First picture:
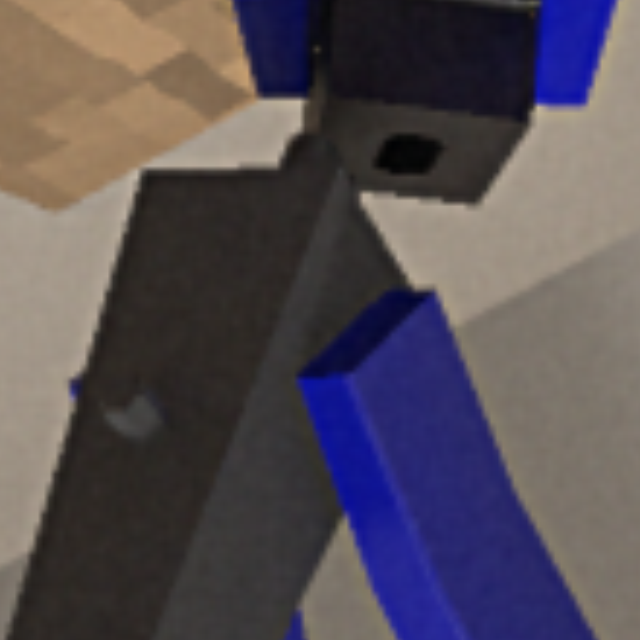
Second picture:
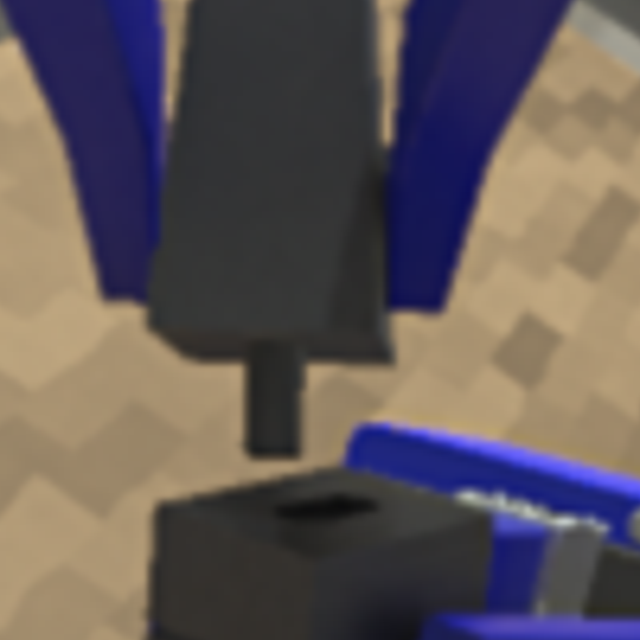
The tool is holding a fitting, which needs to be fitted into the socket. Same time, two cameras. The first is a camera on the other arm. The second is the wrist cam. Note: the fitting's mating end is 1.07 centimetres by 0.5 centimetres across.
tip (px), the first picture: (325, 165)
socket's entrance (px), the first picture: (408, 155)
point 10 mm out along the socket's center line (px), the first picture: (401, 251)
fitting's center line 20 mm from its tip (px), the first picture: (259, 336)
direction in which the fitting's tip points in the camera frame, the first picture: [0.26, -0.81, 0.52]
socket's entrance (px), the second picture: (327, 508)
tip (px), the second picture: (272, 457)
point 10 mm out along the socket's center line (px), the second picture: (337, 399)
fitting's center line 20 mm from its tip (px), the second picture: (280, 241)
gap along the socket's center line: 3 mm
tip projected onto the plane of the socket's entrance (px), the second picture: (270, 484)
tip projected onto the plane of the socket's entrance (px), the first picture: (327, 140)

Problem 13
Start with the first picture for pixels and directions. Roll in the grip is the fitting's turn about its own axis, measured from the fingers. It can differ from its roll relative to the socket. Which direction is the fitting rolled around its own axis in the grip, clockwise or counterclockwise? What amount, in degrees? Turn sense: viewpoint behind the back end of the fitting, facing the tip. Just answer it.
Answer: 7° clockwise

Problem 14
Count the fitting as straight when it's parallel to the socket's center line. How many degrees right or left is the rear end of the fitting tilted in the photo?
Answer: 13° left.

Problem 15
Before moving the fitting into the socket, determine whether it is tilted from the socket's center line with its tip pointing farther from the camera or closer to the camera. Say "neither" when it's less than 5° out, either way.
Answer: farther

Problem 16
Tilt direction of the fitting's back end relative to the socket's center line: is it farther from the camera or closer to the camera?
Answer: closer

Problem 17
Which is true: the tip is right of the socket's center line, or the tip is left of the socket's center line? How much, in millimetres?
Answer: 8 mm left

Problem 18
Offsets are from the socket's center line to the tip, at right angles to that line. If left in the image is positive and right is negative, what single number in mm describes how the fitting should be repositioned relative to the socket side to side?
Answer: -8 mm

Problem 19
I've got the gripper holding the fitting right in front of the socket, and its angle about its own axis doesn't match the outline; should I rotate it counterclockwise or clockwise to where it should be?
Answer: Rotate it 34° clockwise.

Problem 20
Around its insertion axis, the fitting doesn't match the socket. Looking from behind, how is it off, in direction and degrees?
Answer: Counter-clockwise by 34°

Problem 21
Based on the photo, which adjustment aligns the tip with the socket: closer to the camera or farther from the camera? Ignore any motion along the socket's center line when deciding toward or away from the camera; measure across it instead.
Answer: farther

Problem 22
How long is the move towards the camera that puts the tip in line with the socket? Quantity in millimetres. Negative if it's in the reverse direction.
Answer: -2
